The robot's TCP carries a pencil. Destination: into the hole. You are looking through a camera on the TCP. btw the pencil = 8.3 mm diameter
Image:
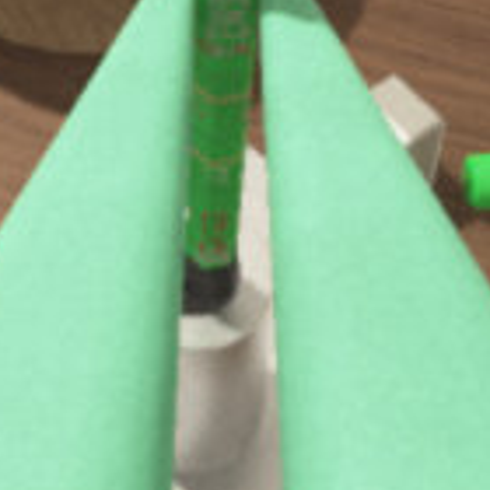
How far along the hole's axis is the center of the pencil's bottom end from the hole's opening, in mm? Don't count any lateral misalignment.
0.2 mm
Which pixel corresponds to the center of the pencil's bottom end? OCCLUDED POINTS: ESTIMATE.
[209, 282]
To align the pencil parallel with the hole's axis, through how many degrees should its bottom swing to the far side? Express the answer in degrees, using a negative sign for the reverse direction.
0
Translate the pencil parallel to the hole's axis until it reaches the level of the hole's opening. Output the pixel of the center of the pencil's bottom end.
[209, 283]
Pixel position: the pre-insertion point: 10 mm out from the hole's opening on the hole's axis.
[194, 236]
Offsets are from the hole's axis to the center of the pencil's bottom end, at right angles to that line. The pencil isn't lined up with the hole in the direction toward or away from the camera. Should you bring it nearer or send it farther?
Farther
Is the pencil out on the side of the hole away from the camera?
No
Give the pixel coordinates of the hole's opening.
[194, 272]
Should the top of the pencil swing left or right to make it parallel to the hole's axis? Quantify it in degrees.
1° left
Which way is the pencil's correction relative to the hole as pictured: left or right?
Left
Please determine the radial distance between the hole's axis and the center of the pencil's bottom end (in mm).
2.9
